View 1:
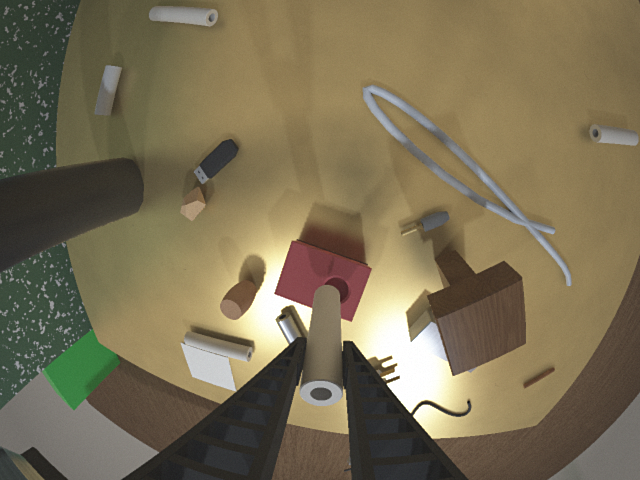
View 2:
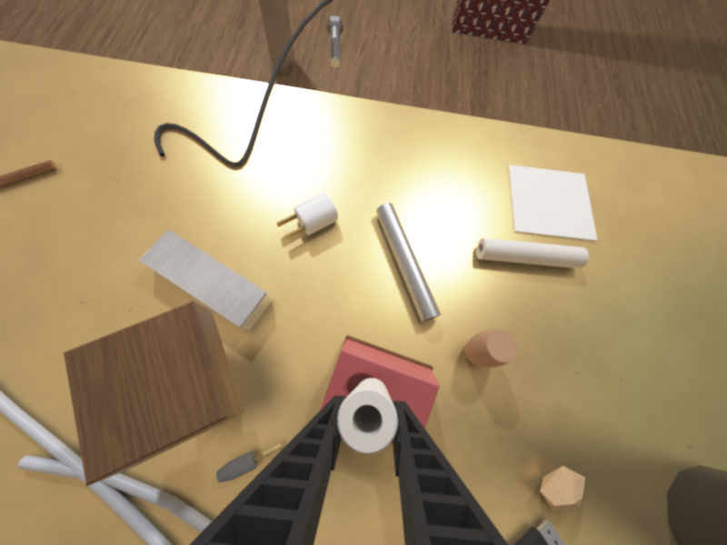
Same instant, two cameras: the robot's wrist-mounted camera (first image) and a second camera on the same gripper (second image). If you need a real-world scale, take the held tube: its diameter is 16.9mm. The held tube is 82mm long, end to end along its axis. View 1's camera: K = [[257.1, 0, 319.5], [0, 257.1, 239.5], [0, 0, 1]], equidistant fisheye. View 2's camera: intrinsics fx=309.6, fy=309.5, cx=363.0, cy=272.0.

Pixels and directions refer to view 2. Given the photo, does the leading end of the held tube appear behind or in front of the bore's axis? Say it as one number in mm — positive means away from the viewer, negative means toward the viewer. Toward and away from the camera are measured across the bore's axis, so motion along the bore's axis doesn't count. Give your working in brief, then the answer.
Tip at (371, 394), bore at (361, 391)
Gap along the axis ≈ 10.6 mm
Pushed straight in, it lands at (372, 387)
Its miss has a component of 4.8 px toward the viewer
Scale that way ≈ 1.77 px/mm
Offset = 4.8 / 1.77 = 2.7 mm
So: -2.7
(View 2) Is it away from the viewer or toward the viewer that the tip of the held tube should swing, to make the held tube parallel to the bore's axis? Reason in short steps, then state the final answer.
If it were straight, the held tube would be seen about 21° from end-on
It's seen about 5° from end-on
Its tail end leans 21 - 5 = 16° toward the viewer, so its tip points away from the viewer
So: Toward
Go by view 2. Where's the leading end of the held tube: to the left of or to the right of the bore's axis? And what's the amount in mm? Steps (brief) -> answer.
Tip at (371, 394), bore at (361, 391)
Gap along the axis ≈ 10.6 mm
Pushed straight in, it lands at (372, 387)
Its miss has a component of 10.0 px to the right
Scale that way ≈ 1.77 px/mm
Offset = 10.0 / 1.77 = 5.6 mm
So: 5.6 mm right
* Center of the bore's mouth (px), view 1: (335, 290)
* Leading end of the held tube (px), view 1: (327, 296)
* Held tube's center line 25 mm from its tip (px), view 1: (325, 317)
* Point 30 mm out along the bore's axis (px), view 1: (336, 299)
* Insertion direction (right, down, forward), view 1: [0.05, 0.01, 1.00]
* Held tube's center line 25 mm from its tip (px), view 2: (370, 399)
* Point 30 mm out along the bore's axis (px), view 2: (358, 414)
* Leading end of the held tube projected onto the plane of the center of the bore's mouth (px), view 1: (327, 293)
